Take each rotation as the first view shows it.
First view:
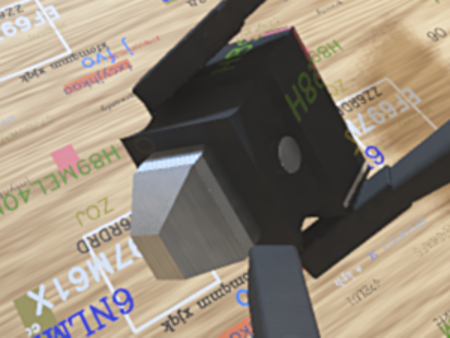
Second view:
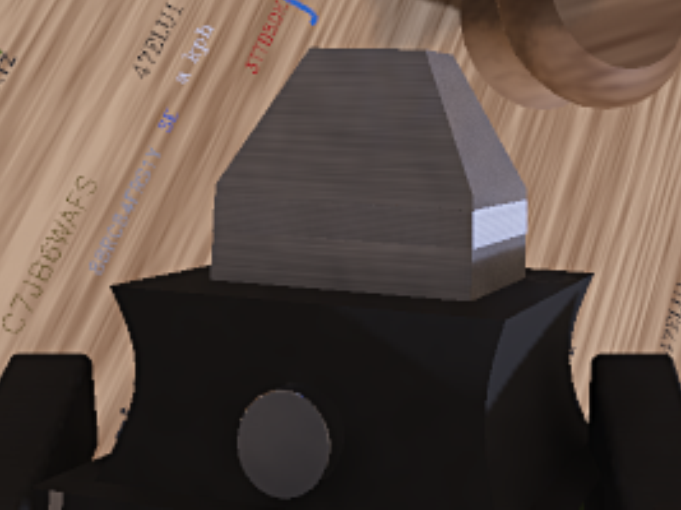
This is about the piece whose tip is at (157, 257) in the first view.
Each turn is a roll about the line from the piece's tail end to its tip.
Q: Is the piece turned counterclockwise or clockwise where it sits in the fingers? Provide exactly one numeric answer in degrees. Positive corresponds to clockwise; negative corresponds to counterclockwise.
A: 19
